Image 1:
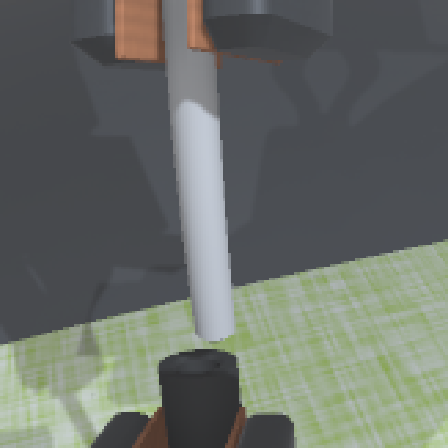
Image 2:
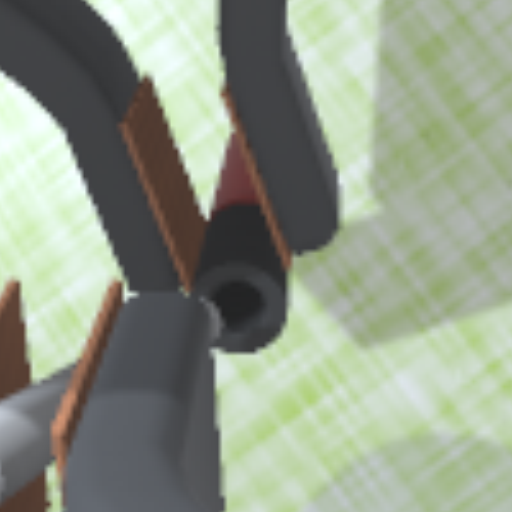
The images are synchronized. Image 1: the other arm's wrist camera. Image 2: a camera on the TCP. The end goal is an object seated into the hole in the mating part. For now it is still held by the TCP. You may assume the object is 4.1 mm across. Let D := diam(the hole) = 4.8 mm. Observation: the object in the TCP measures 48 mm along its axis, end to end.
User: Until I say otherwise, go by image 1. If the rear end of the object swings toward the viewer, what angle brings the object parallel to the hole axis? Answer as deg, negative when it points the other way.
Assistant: -18.2

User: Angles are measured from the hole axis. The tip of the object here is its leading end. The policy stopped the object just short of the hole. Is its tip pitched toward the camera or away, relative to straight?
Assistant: Its tip is pitched away from the camera.

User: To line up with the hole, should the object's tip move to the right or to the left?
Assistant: left

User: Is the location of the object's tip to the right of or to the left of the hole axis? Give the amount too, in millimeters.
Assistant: right, 2 mm

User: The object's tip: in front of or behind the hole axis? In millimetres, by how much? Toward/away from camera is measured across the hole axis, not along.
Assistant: in front, 2 mm

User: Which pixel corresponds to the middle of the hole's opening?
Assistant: (197, 362)

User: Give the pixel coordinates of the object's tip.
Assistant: (215, 332)

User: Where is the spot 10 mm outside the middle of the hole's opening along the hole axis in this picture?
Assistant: (189, 270)

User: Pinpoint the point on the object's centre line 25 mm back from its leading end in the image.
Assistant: (192, 87)

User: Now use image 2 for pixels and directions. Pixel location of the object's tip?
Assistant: (198, 321)

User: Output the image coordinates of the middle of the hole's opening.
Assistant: (237, 309)

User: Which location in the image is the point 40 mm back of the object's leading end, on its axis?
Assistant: (17, 439)

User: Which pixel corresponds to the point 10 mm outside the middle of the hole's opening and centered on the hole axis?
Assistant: (229, 364)

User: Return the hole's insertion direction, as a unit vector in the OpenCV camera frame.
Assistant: [-0.03, -0.26, 0.96]

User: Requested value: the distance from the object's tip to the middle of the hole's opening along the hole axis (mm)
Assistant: 4 mm

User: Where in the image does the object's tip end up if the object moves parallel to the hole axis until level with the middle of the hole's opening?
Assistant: (202, 301)

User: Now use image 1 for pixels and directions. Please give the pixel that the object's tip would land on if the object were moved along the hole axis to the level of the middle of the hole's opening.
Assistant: (218, 368)
